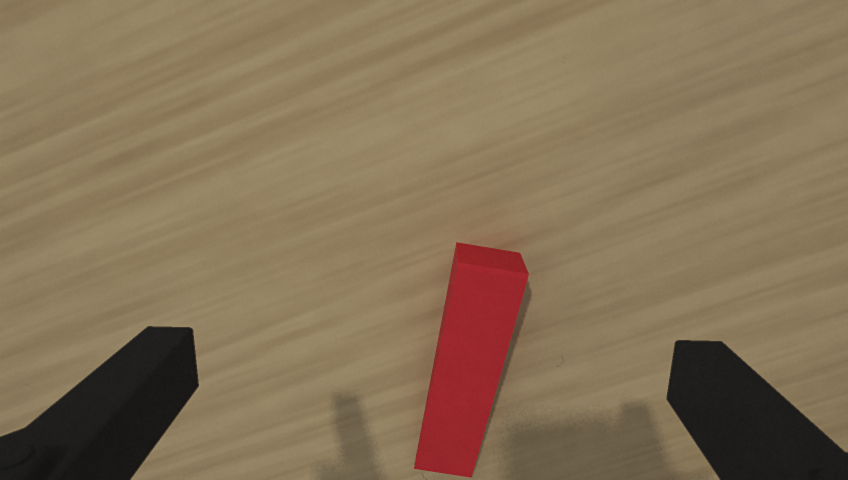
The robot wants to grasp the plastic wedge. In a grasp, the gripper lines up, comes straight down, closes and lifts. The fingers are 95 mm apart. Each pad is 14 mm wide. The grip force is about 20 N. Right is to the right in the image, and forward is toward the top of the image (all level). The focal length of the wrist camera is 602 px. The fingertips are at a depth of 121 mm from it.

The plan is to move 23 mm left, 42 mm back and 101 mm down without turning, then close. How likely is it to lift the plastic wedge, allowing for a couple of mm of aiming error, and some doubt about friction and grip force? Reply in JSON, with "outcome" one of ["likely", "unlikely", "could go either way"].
{"outcome": "could go either way"}

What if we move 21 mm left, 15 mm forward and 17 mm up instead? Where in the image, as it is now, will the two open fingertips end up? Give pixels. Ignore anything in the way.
[23, 325] and [588, 340]

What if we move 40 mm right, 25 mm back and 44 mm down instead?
[407, 363] and [746, 372]

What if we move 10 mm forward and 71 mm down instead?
[280, 218] and [589, 225]

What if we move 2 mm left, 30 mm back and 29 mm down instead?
[243, 408] and [607, 419]

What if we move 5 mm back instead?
[199, 381] and [667, 394]
